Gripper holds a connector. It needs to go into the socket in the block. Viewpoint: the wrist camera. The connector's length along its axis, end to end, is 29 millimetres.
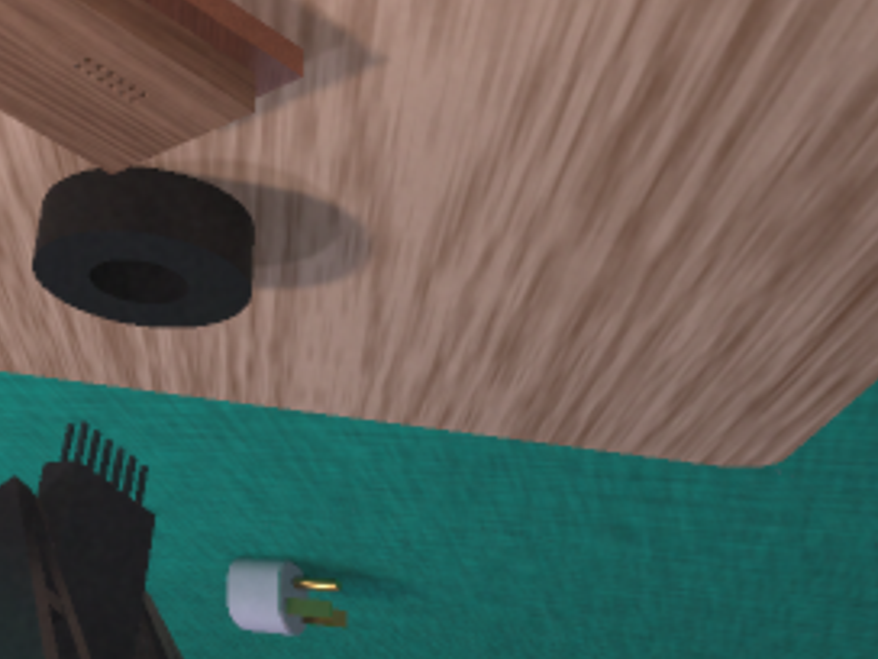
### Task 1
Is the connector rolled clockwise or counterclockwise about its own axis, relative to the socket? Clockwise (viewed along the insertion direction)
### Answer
clockwise
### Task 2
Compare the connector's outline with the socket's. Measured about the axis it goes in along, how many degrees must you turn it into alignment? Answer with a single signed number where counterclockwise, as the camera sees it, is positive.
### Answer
+7 degrees
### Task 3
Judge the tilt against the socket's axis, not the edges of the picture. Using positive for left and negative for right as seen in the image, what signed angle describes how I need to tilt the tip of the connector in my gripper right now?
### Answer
4°
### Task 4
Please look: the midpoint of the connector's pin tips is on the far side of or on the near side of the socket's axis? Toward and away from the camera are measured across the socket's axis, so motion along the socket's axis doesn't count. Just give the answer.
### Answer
near side
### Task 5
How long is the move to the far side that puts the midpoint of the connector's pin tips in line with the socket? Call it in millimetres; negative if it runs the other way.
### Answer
3
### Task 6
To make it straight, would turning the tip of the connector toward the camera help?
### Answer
Yes
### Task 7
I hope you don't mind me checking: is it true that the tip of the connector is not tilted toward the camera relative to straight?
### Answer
Yes
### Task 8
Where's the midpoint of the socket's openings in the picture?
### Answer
(111, 81)
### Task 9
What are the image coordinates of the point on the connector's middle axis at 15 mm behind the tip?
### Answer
(88, 552)
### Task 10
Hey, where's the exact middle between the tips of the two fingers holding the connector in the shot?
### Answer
(70, 547)
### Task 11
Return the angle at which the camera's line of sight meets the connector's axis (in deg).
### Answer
67
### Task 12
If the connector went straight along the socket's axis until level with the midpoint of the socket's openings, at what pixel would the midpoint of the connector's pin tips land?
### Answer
(150, 76)
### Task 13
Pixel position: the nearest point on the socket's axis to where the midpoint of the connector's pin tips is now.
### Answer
(61, 442)
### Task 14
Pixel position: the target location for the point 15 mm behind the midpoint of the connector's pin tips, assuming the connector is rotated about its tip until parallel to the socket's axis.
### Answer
(95, 557)
